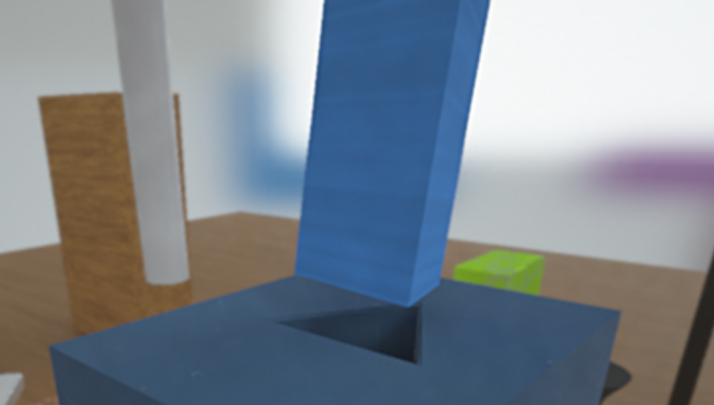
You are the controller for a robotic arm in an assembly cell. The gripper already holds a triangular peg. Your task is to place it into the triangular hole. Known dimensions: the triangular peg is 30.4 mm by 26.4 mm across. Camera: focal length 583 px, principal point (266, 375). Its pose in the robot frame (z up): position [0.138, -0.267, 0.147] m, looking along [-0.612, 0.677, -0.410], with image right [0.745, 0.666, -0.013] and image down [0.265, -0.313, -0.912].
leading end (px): (379, 287)
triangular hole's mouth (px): (366, 325)
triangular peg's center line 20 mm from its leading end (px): (395, 176)
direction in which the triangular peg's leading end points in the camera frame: [-0.09, 0.94, 0.32]
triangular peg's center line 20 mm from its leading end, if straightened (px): (386, 176)
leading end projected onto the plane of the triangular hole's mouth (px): (376, 322)
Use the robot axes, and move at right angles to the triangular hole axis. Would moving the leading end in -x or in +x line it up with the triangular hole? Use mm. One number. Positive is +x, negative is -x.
-0.4
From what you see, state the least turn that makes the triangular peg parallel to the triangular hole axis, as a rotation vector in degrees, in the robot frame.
[8, -1, 0]
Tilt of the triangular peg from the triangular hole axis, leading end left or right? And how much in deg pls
4.8° left
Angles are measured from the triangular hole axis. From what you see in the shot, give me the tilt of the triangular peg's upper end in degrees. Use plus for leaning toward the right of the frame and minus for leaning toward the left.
4.8°
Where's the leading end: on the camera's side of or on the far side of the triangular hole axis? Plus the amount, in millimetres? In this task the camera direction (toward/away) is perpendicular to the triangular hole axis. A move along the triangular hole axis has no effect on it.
2.3 mm to the far side
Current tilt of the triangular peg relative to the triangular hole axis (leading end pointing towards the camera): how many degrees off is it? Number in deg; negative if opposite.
6.4
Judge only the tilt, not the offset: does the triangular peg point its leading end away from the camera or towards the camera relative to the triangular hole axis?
towards
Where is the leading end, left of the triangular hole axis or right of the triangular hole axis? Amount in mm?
1.9 mm right
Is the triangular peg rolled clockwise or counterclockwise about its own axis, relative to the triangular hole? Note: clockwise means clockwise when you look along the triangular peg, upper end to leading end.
clockwise
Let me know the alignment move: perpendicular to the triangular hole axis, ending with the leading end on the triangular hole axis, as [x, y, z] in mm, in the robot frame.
[-0.4, -2.9, 0.0]
